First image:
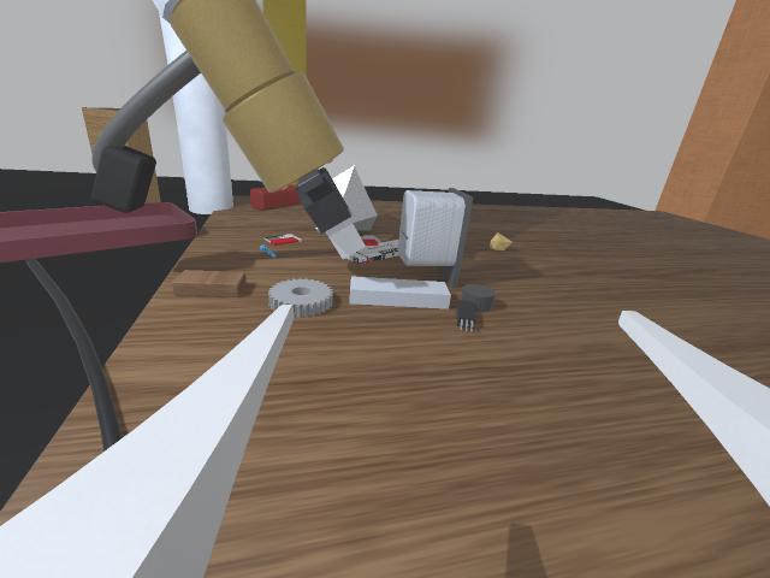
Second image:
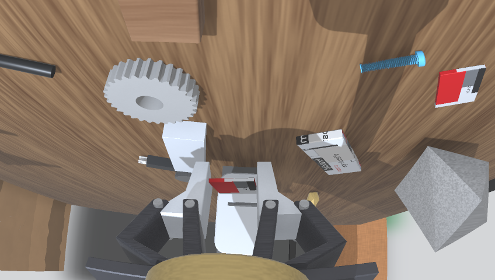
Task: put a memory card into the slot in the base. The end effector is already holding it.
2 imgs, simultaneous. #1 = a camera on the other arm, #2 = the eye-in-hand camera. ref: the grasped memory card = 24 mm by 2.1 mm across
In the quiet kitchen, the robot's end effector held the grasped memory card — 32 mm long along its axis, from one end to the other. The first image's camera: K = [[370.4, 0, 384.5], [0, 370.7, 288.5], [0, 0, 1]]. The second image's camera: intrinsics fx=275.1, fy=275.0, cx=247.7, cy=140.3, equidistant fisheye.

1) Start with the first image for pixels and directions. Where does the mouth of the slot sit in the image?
(404, 234)

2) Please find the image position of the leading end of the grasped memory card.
(378, 240)

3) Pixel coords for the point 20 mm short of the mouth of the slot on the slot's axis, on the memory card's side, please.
(381, 234)

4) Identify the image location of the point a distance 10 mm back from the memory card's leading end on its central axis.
(366, 240)

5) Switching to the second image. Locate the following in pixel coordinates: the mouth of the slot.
(245, 204)

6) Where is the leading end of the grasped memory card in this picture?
(238, 192)

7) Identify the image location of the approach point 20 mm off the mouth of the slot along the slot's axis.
(244, 199)

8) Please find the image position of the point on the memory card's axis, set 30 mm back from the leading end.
(231, 180)

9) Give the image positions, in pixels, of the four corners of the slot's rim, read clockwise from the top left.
(227, 201), (262, 203), (262, 207), (227, 205)

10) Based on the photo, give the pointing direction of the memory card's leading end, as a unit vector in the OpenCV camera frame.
[0.09, 0.38, 0.92]

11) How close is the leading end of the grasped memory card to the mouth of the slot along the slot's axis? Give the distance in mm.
23 mm

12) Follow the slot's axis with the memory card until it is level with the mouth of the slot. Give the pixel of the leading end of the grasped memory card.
(239, 198)

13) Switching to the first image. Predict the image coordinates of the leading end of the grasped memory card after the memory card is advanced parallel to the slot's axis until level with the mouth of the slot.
(405, 240)

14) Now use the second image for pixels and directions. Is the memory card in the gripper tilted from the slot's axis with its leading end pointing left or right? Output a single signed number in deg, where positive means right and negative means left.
5.3

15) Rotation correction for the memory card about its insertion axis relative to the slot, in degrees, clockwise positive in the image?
+2.8

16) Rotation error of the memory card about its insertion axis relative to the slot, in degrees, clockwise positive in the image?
-2.8

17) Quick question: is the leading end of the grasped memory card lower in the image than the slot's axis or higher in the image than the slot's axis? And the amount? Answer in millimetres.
Higher, 4 mm

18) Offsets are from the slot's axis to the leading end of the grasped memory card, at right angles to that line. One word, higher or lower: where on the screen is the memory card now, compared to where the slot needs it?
higher
